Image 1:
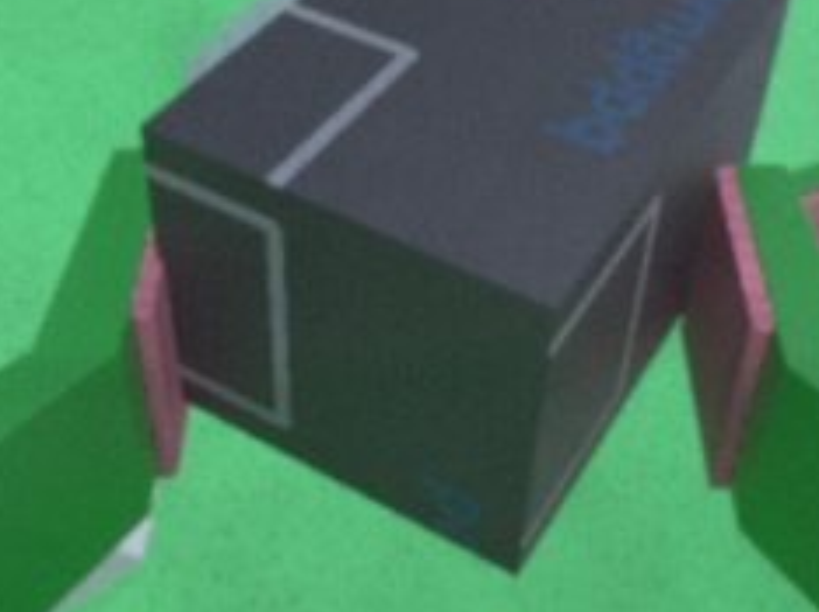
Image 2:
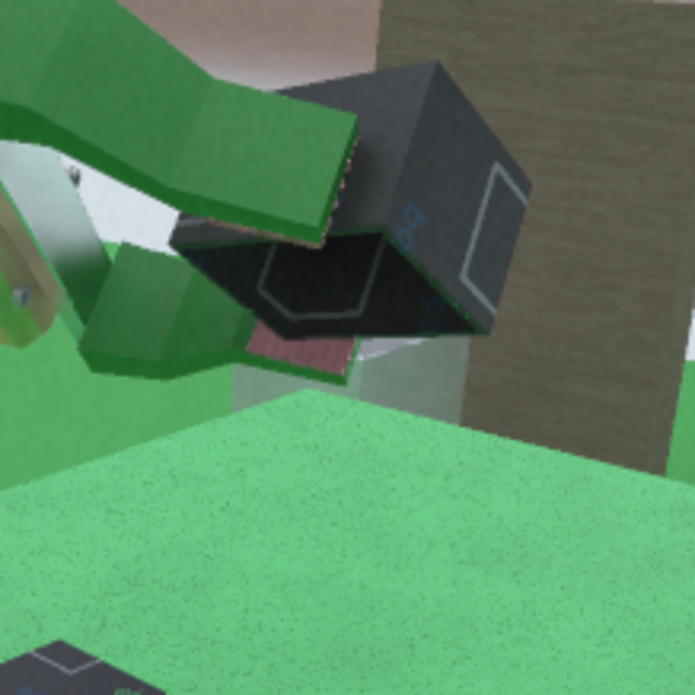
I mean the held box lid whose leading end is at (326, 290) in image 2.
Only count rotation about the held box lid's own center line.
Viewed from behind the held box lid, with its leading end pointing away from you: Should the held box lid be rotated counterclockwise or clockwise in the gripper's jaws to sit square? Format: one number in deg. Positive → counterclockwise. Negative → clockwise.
30
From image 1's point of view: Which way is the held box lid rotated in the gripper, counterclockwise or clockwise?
clockwise
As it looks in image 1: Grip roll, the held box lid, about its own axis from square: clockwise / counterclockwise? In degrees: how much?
30° clockwise
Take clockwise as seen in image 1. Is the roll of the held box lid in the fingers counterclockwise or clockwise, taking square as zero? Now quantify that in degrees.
30° clockwise
